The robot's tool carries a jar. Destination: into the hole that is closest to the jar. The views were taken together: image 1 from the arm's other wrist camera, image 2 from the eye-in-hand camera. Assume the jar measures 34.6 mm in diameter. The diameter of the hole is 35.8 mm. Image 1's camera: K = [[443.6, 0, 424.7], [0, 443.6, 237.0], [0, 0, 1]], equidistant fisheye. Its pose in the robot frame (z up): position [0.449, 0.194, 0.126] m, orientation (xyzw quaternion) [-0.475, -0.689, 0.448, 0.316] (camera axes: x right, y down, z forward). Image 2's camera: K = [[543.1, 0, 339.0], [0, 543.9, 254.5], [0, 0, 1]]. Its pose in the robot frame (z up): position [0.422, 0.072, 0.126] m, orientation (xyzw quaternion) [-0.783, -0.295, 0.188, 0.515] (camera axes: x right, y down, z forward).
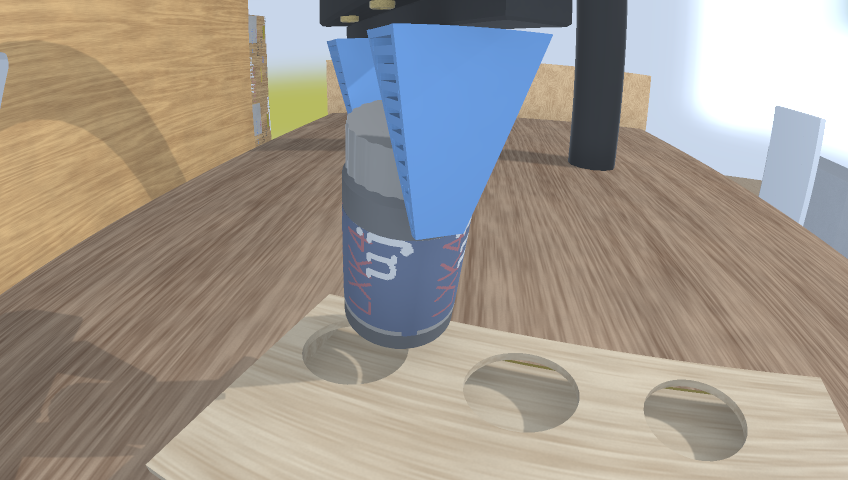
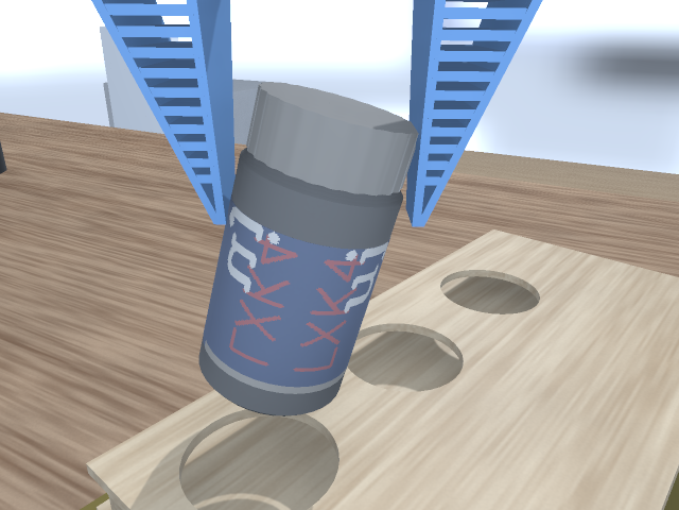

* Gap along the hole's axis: 0.0127 m
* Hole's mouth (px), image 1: (355, 349)
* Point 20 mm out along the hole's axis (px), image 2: (256, 386)

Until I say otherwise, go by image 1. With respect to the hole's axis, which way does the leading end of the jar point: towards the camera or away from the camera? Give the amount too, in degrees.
Away, 14 deg

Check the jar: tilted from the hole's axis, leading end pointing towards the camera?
No
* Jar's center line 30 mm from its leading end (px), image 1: (404, 238)

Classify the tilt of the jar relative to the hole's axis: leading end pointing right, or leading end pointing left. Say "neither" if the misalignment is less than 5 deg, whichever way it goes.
neither

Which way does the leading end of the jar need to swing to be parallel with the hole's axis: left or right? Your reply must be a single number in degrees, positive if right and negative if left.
+3
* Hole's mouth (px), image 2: (260, 458)

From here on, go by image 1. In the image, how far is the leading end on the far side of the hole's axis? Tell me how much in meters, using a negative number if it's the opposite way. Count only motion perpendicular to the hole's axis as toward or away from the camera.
+0.0026
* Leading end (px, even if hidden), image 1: (398, 310)

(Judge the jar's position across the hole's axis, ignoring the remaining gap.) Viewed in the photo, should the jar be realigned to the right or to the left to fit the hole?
Left

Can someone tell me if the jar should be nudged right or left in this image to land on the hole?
It should be nudged left.
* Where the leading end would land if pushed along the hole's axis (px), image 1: (398, 342)
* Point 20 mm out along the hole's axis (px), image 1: (350, 298)
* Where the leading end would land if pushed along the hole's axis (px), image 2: (272, 413)
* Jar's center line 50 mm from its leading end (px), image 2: (321, 178)
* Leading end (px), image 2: (269, 371)
